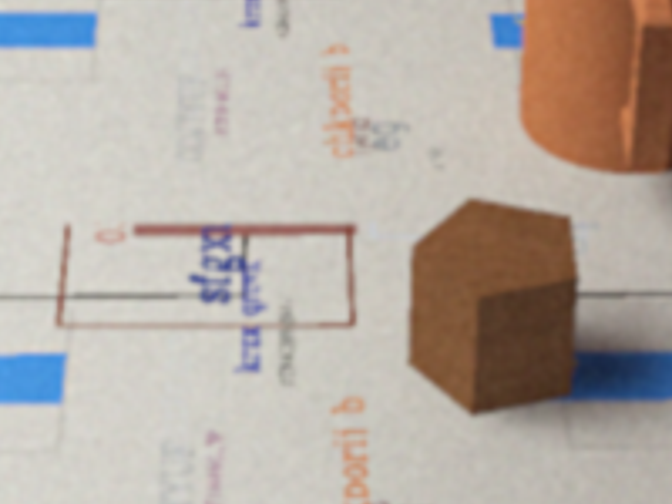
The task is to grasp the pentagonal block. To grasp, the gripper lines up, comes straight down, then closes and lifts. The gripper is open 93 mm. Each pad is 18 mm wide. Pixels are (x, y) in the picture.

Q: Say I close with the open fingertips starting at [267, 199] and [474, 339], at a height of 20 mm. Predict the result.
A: A finger hits the pentagonal block on the way in.
